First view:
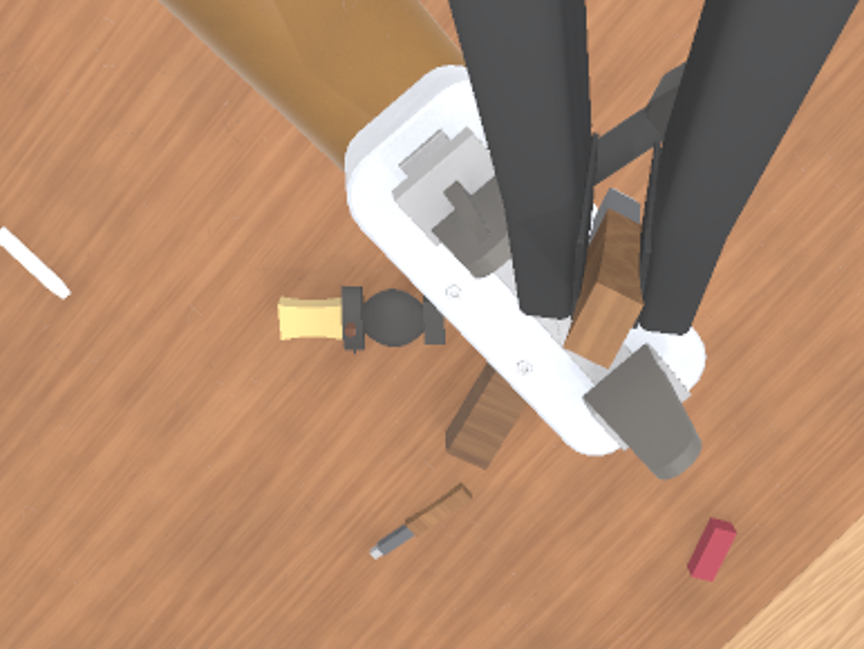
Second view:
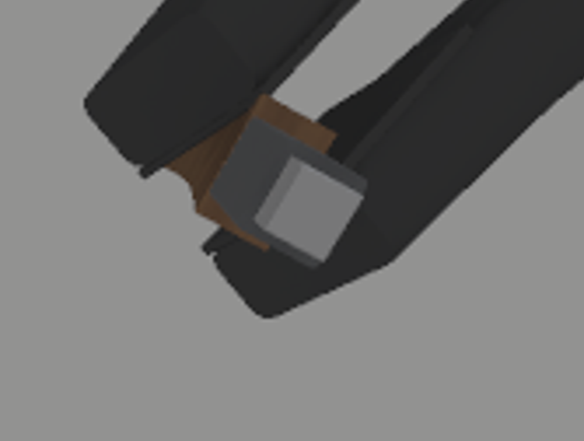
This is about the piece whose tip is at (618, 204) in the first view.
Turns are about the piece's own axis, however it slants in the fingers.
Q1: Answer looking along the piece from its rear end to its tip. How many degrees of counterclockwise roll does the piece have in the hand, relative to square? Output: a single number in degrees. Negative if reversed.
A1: -20
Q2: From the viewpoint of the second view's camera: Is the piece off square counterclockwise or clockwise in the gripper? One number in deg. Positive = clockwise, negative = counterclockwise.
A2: -20
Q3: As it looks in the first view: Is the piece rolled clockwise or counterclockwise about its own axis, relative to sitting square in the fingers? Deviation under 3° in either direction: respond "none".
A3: Clockwise
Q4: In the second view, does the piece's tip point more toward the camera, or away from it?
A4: Toward
